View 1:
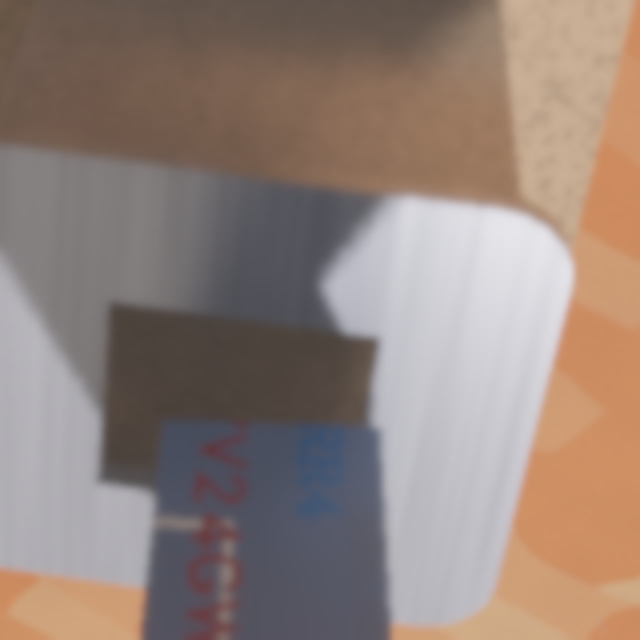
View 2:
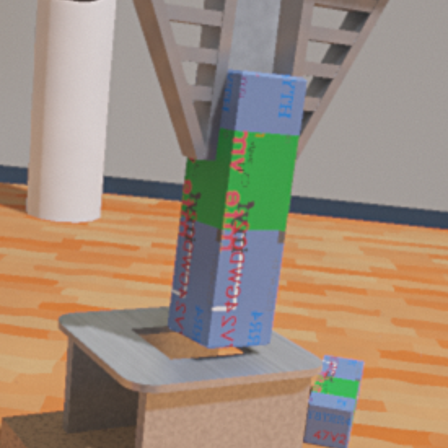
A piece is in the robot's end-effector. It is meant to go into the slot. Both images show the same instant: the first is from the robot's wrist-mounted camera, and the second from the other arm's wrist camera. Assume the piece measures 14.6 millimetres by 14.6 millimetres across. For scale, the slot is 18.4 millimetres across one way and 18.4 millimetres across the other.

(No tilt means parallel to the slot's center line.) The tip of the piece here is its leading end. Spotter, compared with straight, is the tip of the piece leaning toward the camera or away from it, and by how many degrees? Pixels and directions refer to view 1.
Away from the camera, 3°
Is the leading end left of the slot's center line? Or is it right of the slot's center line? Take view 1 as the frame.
right
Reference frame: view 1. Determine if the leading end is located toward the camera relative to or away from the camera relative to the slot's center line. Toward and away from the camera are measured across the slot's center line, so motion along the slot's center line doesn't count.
away
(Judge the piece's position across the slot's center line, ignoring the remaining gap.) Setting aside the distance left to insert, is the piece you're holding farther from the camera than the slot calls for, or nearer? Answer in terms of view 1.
Farther
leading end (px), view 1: (270, 494)
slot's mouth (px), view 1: (233, 413)
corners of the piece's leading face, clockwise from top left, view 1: (172, 420), (372, 426), (363, 565), (173, 558)
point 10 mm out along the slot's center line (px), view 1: (216, 555)
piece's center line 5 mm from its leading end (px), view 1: (268, 563)
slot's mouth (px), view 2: (190, 340)
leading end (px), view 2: (217, 337)
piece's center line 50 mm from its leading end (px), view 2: (251, 77)
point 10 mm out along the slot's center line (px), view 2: (195, 292)
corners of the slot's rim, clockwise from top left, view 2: (129, 328), (208, 322), (254, 352), (170, 359)
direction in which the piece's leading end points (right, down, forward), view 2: [-0.11, 0.96, 0.24]
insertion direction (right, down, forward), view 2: [-0.08, 0.95, 0.31]
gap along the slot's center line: 2.1 mm
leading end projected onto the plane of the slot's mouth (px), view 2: (216, 347)
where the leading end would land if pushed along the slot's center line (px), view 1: (272, 466)
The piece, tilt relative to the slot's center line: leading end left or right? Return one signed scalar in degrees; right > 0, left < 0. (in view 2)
-1
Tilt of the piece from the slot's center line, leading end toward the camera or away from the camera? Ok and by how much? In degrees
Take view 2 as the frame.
toward, 4 deg
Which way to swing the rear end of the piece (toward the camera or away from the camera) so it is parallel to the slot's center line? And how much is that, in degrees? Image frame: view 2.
toward, 4 deg
